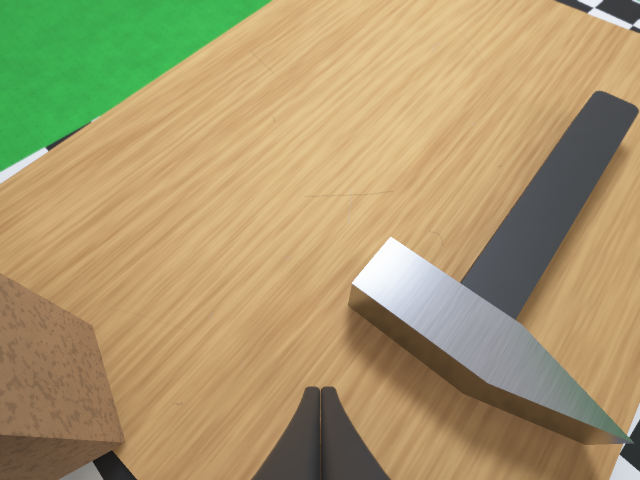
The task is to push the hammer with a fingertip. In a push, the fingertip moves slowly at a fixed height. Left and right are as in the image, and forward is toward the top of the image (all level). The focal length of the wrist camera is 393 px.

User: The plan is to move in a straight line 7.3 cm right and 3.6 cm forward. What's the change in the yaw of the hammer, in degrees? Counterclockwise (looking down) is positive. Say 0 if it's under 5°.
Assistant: 0
